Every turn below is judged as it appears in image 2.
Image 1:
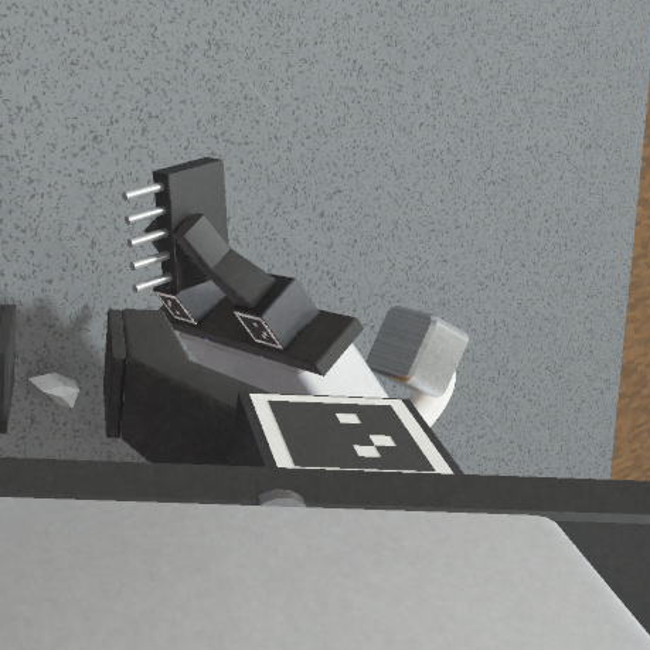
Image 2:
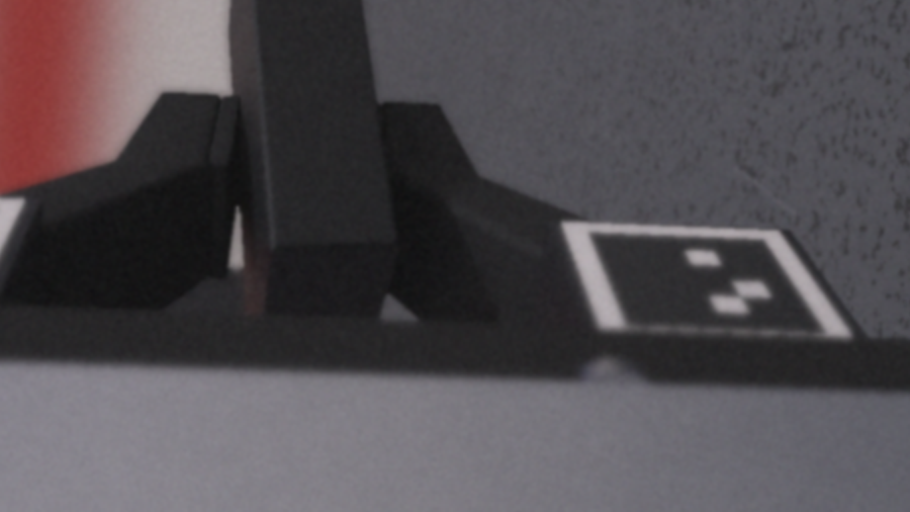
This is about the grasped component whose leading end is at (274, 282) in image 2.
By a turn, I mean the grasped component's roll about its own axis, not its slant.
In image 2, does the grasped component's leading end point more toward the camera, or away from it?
away
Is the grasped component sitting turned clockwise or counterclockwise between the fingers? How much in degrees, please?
counterclockwise, 7 degrees
